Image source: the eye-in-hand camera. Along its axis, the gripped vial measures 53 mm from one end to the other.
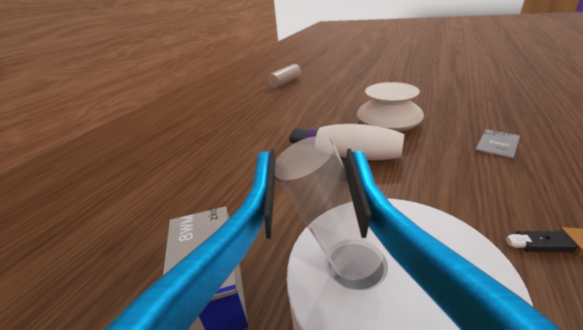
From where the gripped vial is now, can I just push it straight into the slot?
No. Tilt the gripped vial's top 20° right and 6° farther from the camera, pivoting on its lower end. Move the gripped vial 2 mm farther from the camera. Then guide it straight in.
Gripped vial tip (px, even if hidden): (357, 257)
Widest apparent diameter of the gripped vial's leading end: 47 px
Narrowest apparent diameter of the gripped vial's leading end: 39 px
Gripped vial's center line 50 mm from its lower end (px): (306, 165)
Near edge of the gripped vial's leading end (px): (357, 278)
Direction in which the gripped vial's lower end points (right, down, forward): [0.44, 0.75, 0.50]
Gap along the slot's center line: 6 mm
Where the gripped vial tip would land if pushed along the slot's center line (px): (357, 267)
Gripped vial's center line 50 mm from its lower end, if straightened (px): (363, 151)
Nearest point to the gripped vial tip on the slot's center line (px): (356, 253)
